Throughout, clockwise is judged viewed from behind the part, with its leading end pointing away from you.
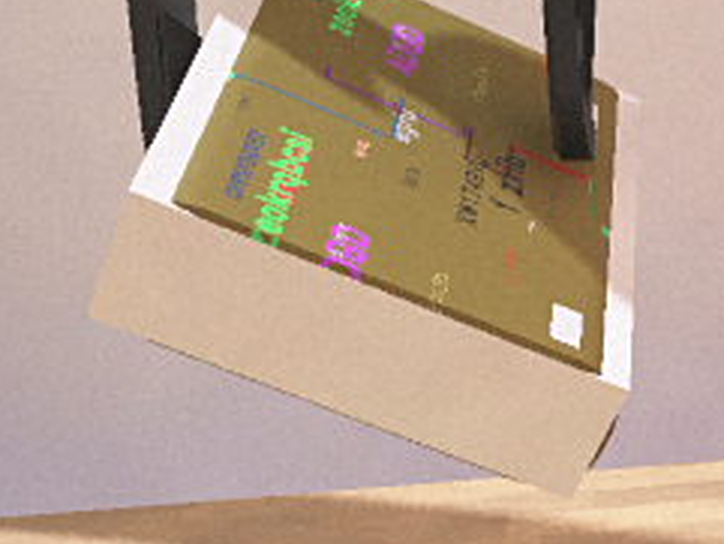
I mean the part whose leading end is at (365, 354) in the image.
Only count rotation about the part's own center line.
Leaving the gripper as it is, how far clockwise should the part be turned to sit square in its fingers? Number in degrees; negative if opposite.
+30.5
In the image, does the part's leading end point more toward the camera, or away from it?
Toward
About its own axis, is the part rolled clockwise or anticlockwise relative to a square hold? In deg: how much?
Anticlockwise, 30.5°
